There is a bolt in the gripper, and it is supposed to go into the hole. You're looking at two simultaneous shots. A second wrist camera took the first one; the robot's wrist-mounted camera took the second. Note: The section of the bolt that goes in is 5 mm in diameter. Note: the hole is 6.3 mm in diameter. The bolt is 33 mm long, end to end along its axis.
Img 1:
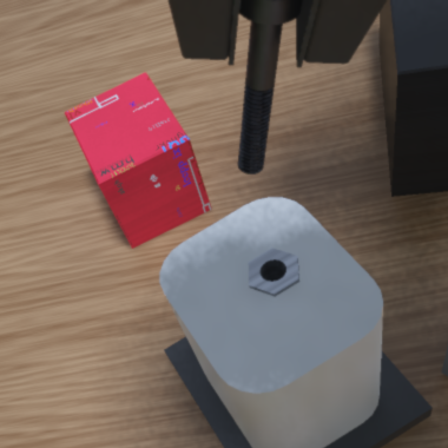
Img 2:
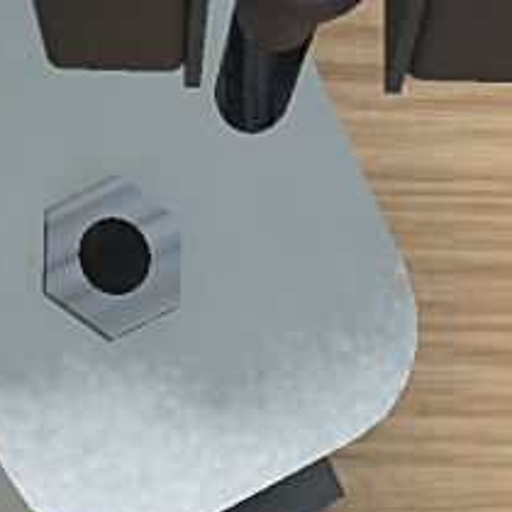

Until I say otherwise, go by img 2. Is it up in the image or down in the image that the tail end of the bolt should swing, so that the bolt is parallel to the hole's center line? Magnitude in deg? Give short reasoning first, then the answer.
Leading end at (251, 95)
10 mm back along its center line: (266, 46)
If it were straight, that would be at (308, 35)
The difference has a component of 12.3 px down in the image
At about 17.39 px/mm, that's 12.3 / 17.39 = 0.7 mm
Its tail end leans asin(0.7 / 10) = 4° that way, so its leading end points up in the image
=> Up, 4°

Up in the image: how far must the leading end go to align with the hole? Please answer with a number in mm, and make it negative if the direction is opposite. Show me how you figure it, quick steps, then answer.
Leading end at (251, 95), hole at (114, 256)
Gap along the axis ≈ 34.2 mm
Pushed straight in, it lands at (112, 241)
Its miss has a component of 14.8 px up in the image
Scale that way ≈ 12.29 px/mm
Offset = 14.8 / 12.29 = 1.2 mm
=> -1.2

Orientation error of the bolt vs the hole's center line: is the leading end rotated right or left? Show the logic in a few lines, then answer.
Leading end at (251, 95)
10 mm back along its center line: (266, 46)
If it were straight, that would be at (308, 35)
The difference has a component of 40.2 px left
At about 15.71 px/mm, that's 40.2 / 15.71 = 2.6 mm
Its tail end leans asin(2.6 / 10) = 15° that way, so its leading end points right
=> Right
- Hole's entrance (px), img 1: (273, 270)
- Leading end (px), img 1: (250, 166)
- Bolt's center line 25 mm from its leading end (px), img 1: (265, 33)
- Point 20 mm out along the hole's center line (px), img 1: (260, 213)
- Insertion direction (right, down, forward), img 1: [0.23, 0.48, 0.85]
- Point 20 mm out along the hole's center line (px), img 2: (187, 182)
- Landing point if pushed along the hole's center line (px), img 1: (274, 274)
